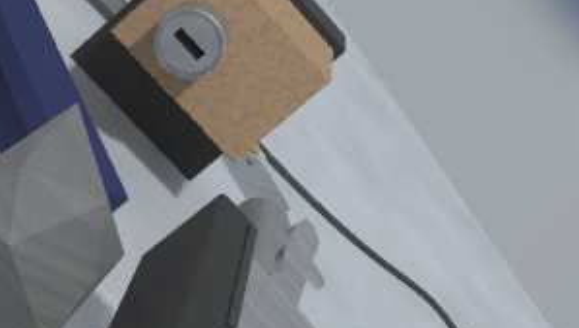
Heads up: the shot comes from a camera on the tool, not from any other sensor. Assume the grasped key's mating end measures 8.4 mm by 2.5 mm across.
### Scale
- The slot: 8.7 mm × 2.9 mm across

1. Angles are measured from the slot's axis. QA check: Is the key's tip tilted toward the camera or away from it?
The tip is tilted 4° toward the camera.

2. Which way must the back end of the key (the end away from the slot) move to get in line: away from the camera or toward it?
Toward it

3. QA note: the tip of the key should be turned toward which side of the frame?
Left

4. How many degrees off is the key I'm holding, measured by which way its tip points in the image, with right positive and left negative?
7°

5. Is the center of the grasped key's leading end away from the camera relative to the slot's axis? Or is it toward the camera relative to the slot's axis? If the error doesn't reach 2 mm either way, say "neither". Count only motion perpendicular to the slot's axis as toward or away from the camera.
away

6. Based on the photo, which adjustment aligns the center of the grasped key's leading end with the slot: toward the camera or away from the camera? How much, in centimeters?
toward, 2.20 cm
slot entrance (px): (189, 44)
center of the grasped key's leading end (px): (305, 224)
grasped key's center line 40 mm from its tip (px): (269, 316)
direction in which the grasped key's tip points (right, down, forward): [0.12, -0.29, 0.95]
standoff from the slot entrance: 3.48 cm
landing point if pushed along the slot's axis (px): (310, 171)
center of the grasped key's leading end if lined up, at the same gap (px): (164, 78)
